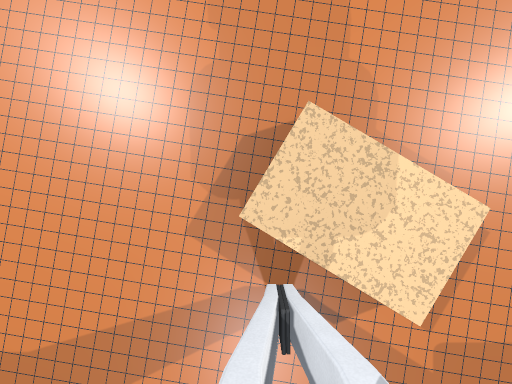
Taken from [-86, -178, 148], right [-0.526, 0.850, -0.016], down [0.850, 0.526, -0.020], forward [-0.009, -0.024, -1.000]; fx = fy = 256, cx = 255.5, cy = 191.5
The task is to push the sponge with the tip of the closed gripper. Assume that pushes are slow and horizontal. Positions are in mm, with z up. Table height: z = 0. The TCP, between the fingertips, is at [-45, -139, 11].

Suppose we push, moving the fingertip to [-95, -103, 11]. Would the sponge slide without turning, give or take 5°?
No.

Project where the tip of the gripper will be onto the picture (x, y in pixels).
[388, 256]
